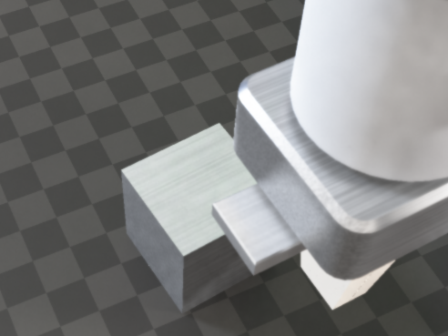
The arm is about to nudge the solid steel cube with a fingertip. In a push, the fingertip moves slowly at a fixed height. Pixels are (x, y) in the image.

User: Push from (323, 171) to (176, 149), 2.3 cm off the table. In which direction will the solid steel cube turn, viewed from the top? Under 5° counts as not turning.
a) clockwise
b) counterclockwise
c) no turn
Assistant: b
